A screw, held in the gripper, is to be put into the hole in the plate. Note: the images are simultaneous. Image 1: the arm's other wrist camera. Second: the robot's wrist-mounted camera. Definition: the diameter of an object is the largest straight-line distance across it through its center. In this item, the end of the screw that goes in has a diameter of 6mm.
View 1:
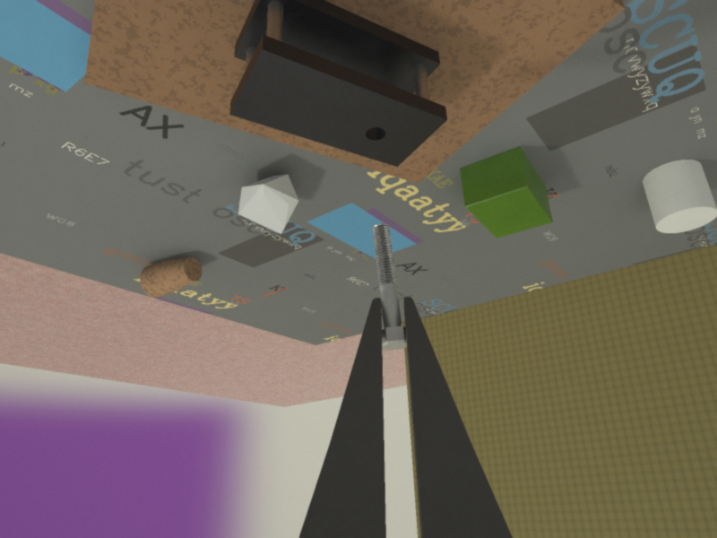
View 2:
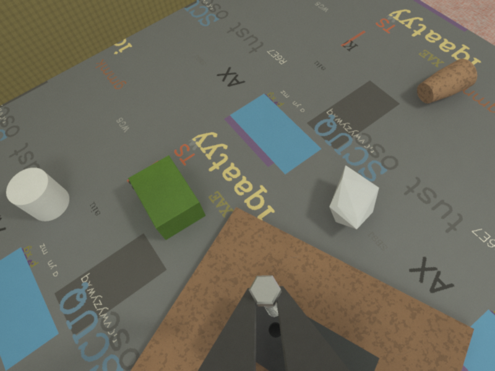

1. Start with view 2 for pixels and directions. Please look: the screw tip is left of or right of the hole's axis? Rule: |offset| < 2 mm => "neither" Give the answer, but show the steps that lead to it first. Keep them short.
Leading end at (274, 309), hole at (275, 329)
Gap along the axis ≈ 36.3 mm
Pushed straight in, it lands at (275, 321)
Its miss has a component of 0.2 px left
Scale that way ≈ 1.93 px/mm
Offset = 0.2 / 1.93 = 0.1 mm
Answer: neither
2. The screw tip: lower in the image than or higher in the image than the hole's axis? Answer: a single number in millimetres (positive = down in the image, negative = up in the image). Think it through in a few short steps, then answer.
Leading end at (274, 309), hole at (275, 329)
Gap along the axis ≈ 36.3 mm
Pushed straight in, it lands at (275, 321)
Its miss has a component of 8.6 px up in the image
Scale that way ≈ 2.05 px/mm
Offset = 8.6 / 2.05 = 4.2 mm
Answer: -4.2
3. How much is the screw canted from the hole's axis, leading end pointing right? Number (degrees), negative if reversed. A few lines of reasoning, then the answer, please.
Leading end at (274, 309)
30 mm back along its center line: (267, 296)
If it were straight, that would be at (272, 296)
The difference has a component of 4.7 px left
At about 2.76 px/mm, that's 4.7 / 2.76 = 1.7 mm
Its back end leans asin(1.7 / 30) = 3° that way, so its leading end points right
Answer: 3
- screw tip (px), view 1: (380, 227)
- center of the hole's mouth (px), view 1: (375, 133)
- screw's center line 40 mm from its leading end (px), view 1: (394, 339)
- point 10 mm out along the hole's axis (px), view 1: (376, 156)
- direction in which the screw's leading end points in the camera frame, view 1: [-0.09, -0.91, 0.40]
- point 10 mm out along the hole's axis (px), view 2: (275, 327)
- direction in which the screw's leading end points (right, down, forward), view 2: [0.14, 0.46, 0.88]
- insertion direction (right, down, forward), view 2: [0.08, 0.46, 0.88]
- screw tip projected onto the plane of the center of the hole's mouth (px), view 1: (375, 141)
